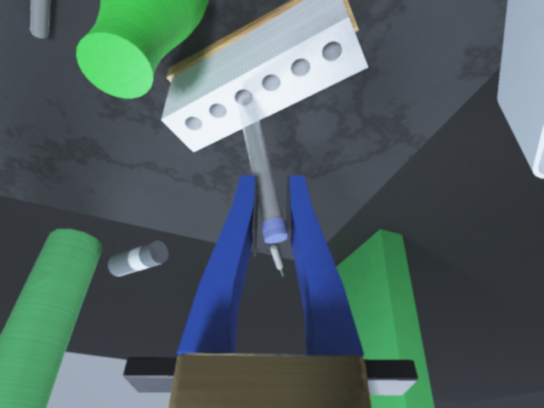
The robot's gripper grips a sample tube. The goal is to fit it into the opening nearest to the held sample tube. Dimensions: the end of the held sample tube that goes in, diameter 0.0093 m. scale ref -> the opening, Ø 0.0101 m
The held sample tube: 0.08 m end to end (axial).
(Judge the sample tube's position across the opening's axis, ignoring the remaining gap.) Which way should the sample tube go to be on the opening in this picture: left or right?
left
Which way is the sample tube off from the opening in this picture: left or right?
right
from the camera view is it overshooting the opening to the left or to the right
to the right
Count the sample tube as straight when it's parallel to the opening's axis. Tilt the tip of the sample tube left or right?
Right
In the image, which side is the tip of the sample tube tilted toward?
Left
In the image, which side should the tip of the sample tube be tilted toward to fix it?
Right
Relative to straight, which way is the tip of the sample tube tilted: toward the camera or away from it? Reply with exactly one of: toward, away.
toward
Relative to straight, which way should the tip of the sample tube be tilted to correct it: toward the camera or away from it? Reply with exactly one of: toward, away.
away
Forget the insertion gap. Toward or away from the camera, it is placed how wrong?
Too much toward the camera
